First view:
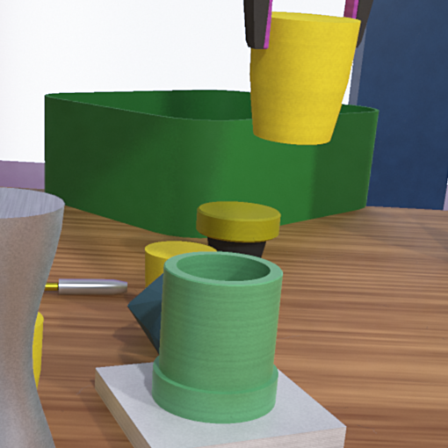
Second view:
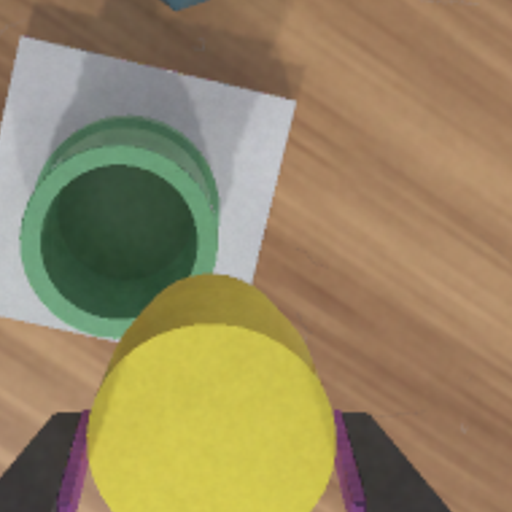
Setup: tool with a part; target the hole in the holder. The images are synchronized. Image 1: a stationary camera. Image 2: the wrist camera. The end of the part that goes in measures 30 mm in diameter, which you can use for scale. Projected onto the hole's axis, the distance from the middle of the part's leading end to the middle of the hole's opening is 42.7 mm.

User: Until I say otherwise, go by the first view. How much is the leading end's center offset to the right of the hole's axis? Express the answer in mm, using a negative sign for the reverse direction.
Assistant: 18.0
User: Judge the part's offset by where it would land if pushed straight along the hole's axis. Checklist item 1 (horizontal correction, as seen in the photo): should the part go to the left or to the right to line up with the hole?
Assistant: Left
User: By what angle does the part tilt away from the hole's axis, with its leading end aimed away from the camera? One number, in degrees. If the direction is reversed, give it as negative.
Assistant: 5
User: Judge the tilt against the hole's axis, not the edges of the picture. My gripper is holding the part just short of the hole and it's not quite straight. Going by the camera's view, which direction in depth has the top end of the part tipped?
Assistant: Toward the camera
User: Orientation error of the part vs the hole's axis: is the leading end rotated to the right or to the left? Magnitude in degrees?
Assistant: 1° left
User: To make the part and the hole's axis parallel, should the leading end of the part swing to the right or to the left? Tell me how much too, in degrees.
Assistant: 1° right
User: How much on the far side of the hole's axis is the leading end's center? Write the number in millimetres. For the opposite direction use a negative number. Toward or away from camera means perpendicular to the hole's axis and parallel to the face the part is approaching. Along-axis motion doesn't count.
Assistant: 4.2
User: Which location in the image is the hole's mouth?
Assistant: (223, 267)
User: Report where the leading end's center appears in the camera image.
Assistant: (291, 135)
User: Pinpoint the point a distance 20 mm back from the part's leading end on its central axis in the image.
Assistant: (299, 68)
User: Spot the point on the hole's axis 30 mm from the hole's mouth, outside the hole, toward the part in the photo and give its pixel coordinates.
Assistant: (230, 174)
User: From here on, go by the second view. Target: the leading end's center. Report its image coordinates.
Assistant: (211, 346)
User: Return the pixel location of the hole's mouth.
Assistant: (119, 242)
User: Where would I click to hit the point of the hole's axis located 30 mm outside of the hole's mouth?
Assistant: (111, 277)
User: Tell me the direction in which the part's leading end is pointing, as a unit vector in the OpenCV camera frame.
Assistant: [0.00, -0.19, 0.98]
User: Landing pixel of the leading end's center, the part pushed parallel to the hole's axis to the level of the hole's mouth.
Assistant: (203, 284)
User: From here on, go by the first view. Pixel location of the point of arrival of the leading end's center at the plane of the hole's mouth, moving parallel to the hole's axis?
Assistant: (278, 267)
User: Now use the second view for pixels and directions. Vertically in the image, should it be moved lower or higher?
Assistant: Higher
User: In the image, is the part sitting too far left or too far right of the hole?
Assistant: Right
